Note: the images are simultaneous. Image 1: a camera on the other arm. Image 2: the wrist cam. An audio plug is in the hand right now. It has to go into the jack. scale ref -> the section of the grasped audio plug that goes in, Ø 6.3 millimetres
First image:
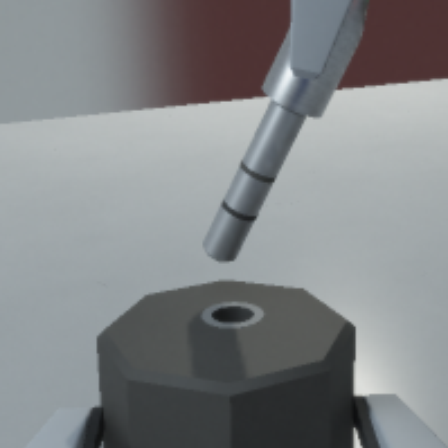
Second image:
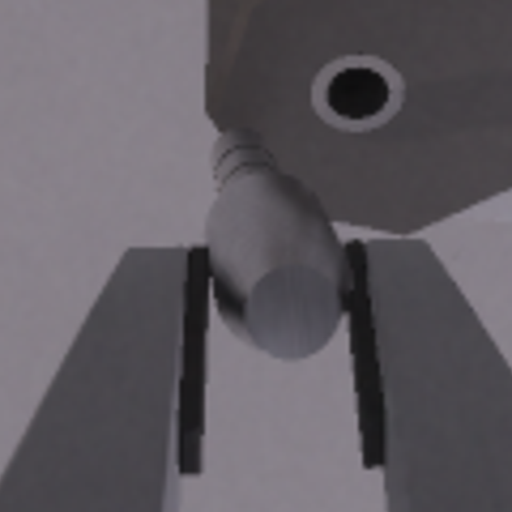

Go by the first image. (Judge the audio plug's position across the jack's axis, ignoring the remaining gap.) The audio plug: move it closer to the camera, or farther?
Closer
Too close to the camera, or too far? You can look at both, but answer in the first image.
Too far.
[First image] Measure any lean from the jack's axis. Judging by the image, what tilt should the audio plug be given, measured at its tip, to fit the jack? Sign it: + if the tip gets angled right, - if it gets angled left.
25.0°
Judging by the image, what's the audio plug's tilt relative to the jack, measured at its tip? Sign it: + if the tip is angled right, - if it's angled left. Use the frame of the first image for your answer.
-25.0°
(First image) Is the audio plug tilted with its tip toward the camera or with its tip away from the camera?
It's tilted 7.8° with its tip away from the camera.
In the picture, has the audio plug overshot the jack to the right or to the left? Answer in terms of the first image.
It has overshot to the left.
